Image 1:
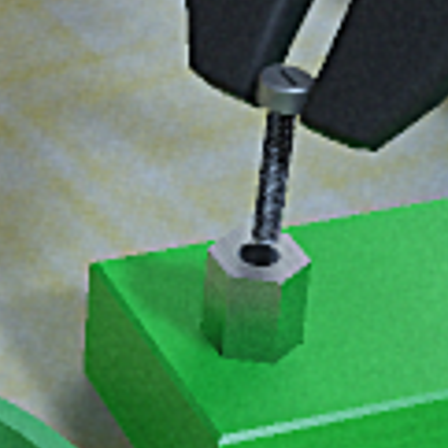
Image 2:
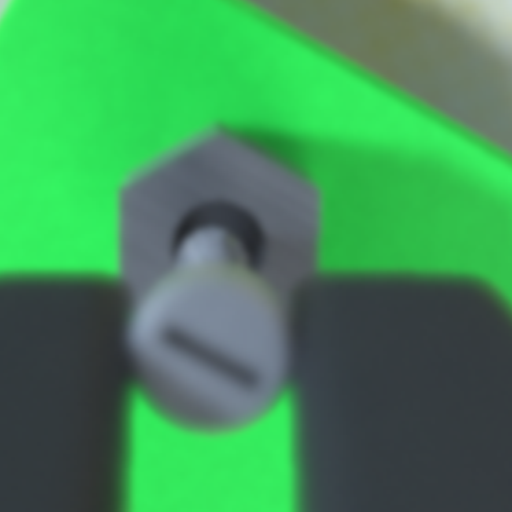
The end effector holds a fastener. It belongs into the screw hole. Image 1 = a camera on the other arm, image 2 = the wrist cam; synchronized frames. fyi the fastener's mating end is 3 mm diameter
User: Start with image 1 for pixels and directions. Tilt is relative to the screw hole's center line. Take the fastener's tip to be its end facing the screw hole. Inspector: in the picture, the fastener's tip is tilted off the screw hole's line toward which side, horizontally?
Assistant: Left

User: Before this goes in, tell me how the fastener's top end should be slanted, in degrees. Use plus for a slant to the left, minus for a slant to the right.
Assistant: +2°

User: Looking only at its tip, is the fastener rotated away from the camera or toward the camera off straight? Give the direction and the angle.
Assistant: Toward the camera, 3°

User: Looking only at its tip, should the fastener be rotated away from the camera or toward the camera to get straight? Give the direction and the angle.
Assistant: Away from the camera, 3°

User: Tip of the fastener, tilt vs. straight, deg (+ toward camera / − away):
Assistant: 3°
